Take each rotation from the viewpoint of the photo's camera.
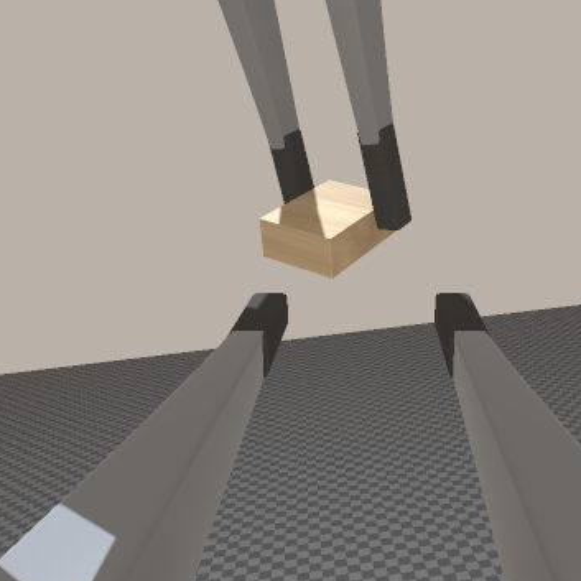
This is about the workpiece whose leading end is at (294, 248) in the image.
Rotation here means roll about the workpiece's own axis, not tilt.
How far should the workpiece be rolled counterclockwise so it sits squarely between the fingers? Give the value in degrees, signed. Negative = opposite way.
+11.8
